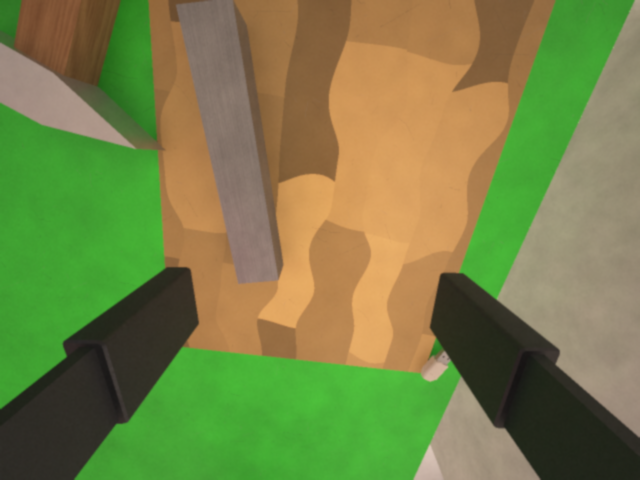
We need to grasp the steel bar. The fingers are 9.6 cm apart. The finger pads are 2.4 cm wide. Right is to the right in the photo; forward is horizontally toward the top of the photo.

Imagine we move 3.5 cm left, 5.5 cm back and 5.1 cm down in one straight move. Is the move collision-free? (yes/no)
yes
